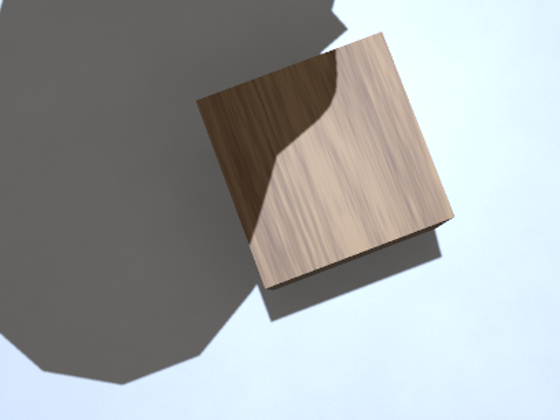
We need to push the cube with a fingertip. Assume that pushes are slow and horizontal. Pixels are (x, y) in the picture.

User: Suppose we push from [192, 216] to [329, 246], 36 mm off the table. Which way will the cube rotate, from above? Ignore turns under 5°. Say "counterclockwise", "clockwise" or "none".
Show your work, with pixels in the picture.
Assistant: In the picture, it goes mostly right.
The center of mass is at [324, 169].
The push's line passes below the center of mass.
Pushing right, below the center of mass, turns it counterclockwise.
Answer: counterclockwise
